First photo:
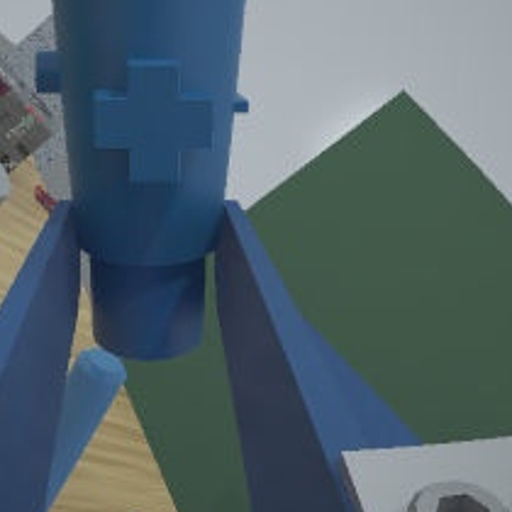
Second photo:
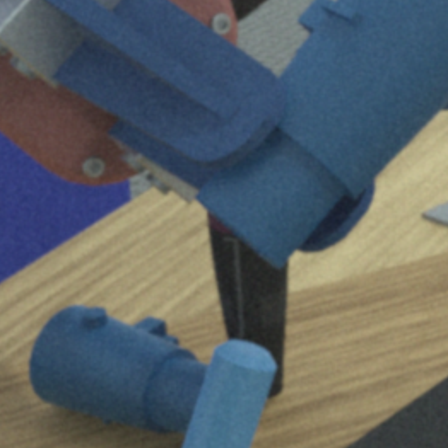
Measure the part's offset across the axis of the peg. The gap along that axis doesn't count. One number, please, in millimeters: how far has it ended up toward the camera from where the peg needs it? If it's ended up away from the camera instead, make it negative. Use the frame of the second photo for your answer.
-9.2 mm

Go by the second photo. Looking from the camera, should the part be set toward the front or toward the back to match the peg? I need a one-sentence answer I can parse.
It should be set toward the front.

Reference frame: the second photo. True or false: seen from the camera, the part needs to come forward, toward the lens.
True

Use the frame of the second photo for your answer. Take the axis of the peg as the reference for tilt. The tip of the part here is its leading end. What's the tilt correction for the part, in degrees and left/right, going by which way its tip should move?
23° right

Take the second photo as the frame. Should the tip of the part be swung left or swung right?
It should be swung right.

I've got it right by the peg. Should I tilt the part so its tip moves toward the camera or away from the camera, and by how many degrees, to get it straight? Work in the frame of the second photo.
Tip away from the camera, 13°

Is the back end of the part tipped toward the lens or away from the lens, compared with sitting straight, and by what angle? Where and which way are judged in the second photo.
Away from the lens, 13°

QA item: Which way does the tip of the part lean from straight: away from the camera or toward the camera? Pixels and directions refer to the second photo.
The tip leans 13° toward the camera.

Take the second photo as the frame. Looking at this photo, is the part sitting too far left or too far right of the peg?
It's sitting too far left.

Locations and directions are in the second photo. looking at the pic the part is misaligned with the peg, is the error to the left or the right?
to the left

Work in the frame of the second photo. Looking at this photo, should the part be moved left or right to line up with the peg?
It should be moved right.
